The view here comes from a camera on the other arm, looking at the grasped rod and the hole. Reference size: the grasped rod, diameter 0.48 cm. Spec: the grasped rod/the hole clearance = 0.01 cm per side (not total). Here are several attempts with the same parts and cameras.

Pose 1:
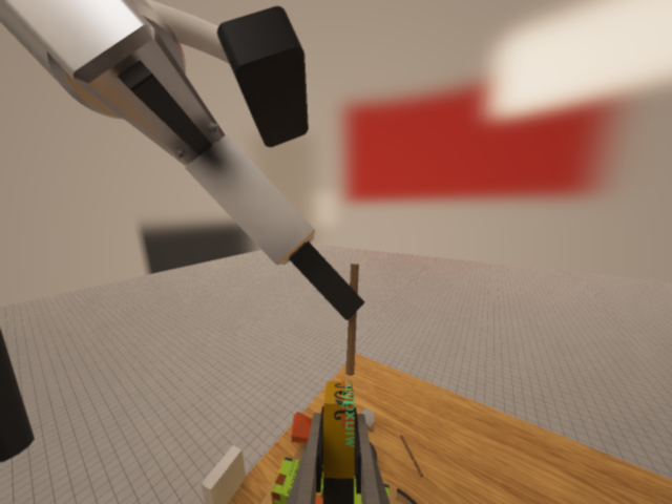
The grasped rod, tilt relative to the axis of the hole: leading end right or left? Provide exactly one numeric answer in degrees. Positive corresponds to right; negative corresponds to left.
-2

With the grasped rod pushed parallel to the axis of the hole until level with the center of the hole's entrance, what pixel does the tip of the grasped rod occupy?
(349, 394)

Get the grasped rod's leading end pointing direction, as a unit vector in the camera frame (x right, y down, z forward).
[-0.05, 1.00, -0.07]

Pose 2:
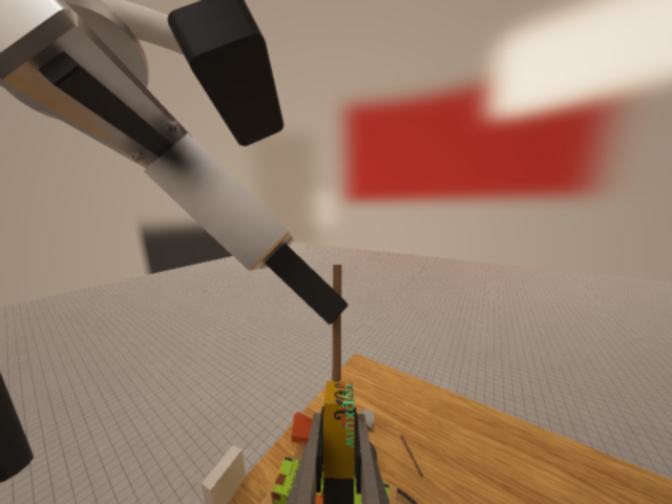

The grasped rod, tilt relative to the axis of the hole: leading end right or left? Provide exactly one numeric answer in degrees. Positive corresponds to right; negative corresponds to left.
0

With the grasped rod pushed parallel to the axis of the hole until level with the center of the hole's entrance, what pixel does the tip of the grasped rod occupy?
(336, 401)

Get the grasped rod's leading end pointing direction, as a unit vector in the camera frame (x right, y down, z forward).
[-0.01, 1.00, -0.05]

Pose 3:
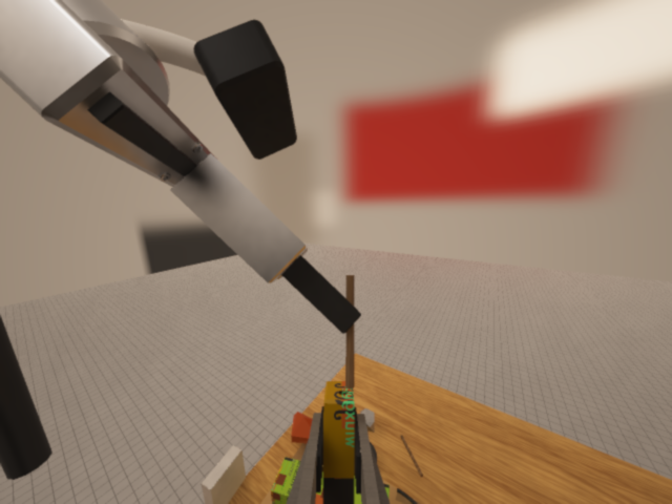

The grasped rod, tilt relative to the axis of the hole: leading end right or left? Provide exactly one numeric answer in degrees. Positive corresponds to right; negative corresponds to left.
0

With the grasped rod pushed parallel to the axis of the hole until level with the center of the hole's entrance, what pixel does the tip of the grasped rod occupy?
(349, 396)

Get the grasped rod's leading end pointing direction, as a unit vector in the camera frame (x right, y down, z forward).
[-0.01, 1.00, -0.05]

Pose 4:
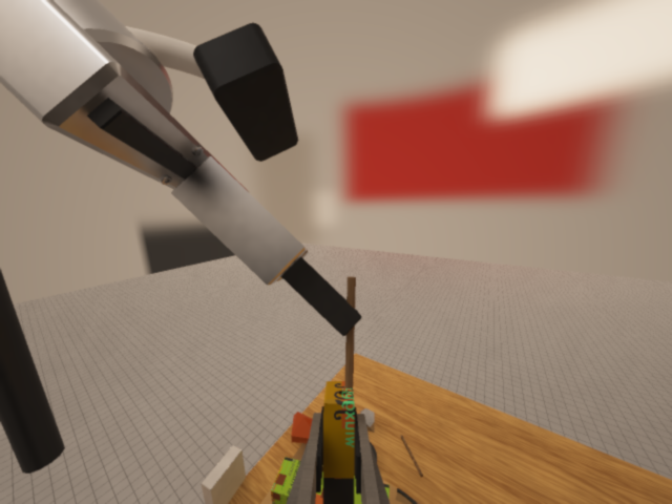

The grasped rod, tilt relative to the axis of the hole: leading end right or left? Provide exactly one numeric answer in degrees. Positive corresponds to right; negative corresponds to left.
-1

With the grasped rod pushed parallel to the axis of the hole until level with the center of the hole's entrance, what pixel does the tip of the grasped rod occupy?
(348, 393)

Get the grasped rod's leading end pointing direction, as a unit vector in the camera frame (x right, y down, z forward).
[-0.02, 1.00, 0.03]
